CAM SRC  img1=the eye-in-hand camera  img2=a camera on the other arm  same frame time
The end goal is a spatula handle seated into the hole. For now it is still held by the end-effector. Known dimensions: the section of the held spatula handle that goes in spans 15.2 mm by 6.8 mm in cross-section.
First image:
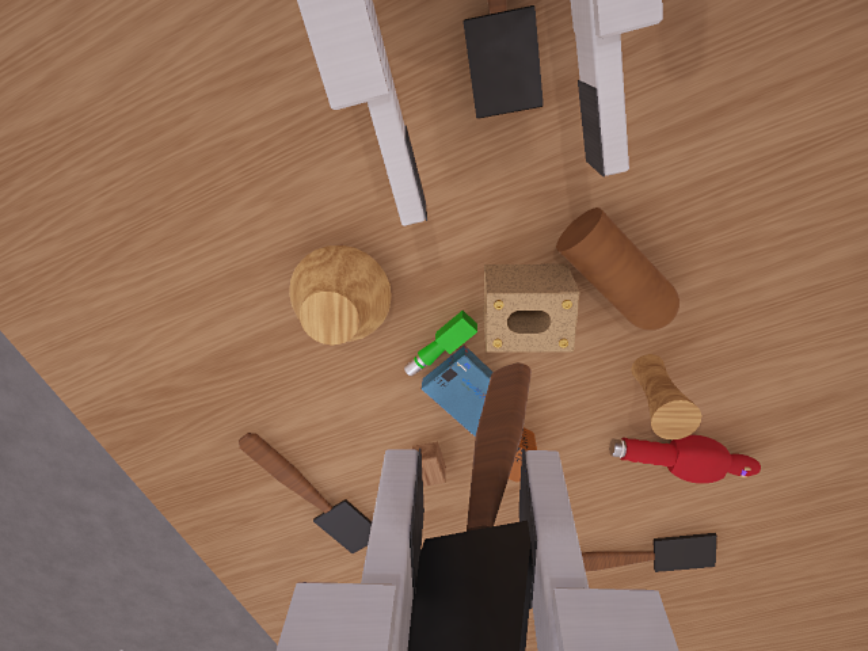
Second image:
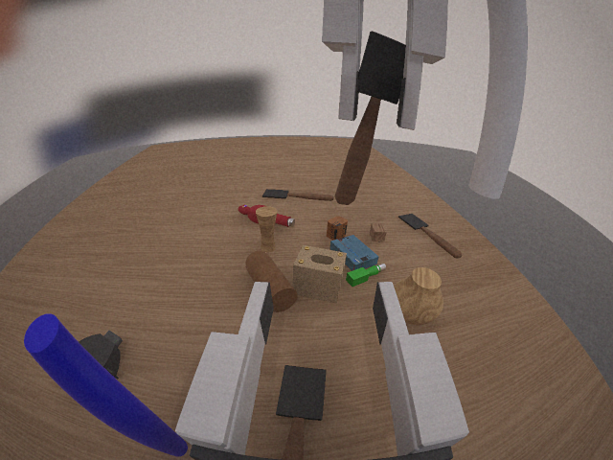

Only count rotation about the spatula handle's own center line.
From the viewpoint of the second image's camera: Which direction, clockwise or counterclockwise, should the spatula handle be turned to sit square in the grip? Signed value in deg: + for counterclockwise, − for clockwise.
-26
